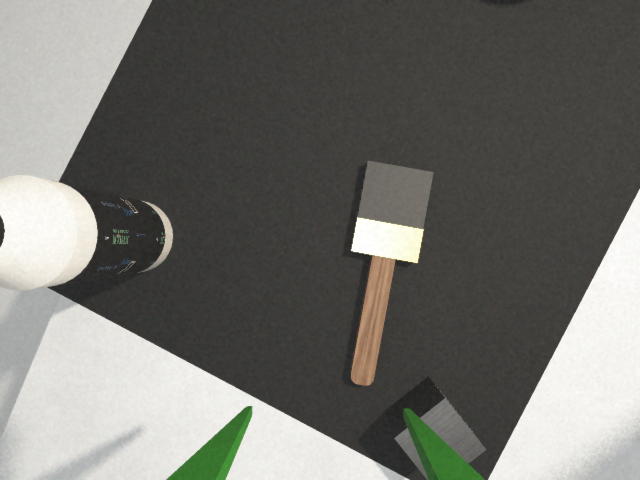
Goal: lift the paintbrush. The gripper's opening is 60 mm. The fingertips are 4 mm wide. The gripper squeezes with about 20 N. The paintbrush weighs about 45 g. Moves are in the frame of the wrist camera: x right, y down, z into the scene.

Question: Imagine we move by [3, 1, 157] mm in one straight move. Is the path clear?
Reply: No

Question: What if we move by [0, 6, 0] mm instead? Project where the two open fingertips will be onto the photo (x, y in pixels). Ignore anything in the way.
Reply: [252, 425] and [403, 428]

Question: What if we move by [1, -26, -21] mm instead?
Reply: [245, 361] and [420, 363]
